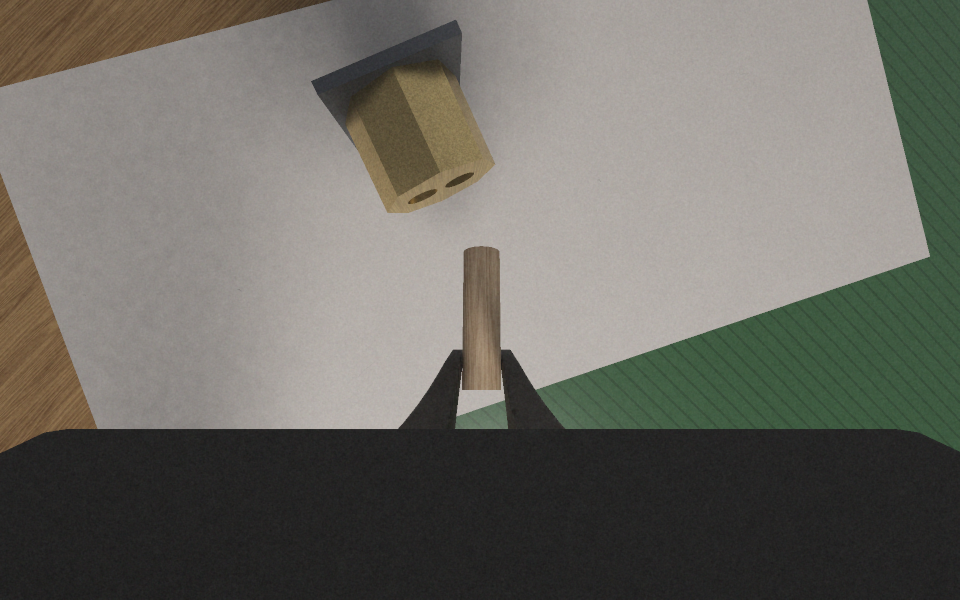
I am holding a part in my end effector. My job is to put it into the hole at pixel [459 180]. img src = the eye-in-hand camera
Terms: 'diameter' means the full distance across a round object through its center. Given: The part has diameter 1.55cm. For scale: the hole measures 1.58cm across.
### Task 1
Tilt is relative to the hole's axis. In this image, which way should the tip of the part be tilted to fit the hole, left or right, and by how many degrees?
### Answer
Left, 23.1 degrees
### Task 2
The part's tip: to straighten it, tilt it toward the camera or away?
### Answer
Toward, by 19.8°.
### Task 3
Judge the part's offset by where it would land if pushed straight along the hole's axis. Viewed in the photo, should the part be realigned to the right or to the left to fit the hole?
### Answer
Right
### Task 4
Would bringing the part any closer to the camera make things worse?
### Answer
Yes
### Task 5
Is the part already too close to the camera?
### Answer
Yes
